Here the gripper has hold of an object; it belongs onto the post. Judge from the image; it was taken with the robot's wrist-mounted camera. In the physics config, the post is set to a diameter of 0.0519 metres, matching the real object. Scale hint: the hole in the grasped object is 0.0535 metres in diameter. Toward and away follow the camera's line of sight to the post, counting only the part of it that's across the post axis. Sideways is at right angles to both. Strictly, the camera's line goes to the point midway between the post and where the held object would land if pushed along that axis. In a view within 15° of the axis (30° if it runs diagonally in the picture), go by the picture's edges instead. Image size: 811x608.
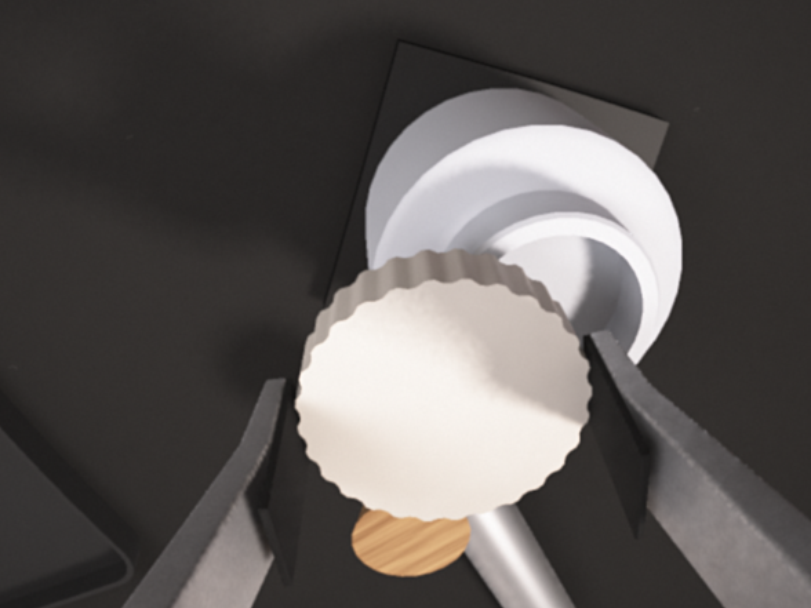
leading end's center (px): [440, 375]
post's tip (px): [554, 323]
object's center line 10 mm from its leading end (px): [444, 402]
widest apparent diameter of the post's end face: 223 px
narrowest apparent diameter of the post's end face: 185 px
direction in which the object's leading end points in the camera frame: [0.06, -0.31, 0.95]
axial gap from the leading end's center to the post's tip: 8.4 mm
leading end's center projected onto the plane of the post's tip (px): [436, 355]
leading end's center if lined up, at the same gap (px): [564, 342]
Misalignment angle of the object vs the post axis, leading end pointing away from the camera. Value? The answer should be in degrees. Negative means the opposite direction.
1
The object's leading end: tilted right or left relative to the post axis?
right
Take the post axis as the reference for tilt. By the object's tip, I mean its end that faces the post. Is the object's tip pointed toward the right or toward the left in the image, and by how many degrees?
Toward the right, 2°
